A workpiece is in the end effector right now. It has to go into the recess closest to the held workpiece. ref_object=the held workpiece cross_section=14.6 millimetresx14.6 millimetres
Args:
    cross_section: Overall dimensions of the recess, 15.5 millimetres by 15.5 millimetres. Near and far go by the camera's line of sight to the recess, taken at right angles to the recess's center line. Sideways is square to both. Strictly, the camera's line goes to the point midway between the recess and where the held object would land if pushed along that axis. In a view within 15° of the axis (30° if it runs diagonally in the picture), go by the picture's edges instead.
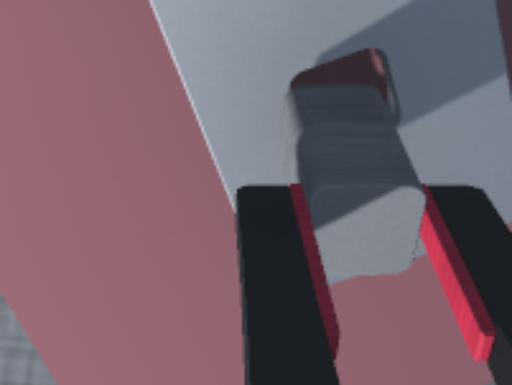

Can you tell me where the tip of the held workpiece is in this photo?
[328, 126]
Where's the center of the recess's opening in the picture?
[346, 102]
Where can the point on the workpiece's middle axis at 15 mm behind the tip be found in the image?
[347, 183]
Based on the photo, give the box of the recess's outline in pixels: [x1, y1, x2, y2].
[284, 42, 405, 159]
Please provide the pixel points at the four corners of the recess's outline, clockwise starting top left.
[284, 77], [383, 42], [405, 126], [311, 159]
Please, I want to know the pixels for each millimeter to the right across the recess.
6.6
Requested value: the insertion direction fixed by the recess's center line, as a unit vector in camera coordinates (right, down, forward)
[-0.05, -0.54, 0.84]
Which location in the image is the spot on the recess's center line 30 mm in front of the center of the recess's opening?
[400, 210]
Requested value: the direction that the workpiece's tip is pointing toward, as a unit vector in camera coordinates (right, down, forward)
[-0.01, -0.58, 0.81]
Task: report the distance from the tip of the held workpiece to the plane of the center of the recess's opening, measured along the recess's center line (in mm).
4.2 mm
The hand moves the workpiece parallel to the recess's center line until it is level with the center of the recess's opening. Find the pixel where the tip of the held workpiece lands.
[322, 114]
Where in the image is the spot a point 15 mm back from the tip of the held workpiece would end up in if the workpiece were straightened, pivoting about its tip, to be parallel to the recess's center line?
[351, 178]
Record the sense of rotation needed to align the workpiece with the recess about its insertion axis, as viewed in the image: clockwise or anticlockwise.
anticlockwise
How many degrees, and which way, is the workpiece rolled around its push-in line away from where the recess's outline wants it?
21° clockwise.
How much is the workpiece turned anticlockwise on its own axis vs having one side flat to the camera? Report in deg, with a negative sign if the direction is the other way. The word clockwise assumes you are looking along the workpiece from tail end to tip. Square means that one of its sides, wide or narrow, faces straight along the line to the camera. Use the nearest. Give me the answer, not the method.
-22
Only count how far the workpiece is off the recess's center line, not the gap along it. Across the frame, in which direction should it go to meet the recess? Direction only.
right
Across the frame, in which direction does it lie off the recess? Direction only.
left
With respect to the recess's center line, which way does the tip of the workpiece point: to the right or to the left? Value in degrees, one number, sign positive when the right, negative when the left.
3
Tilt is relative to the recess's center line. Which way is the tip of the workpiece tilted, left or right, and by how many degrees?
Right, 3 degrees
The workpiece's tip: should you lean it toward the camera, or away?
away
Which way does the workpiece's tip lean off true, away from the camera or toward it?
Toward
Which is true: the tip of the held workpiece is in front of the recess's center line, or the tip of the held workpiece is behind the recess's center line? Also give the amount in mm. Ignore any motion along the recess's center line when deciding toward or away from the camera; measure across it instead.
0.0 mm
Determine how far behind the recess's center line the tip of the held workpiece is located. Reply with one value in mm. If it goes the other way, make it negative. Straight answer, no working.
0.0
